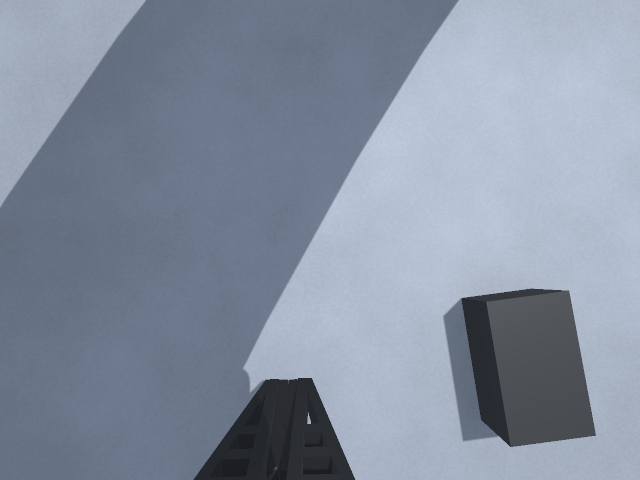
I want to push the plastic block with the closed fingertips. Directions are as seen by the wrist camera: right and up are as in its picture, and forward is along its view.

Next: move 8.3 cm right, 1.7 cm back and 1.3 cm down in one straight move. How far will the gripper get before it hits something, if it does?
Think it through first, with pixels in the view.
Path of the gripper's tip: (289, 386) to (636, 465)
Height above the table: 0.5 cm to 1.9 cm
After 4.7 cm, a finger hits the plastic block at (508, 432).
Answer: About 4.7 cm
